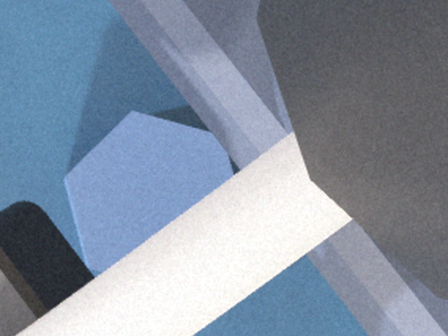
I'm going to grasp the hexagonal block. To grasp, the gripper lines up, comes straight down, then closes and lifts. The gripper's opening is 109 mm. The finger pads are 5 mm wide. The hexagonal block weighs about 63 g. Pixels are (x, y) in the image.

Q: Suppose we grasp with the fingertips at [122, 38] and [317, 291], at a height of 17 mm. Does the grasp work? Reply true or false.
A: false
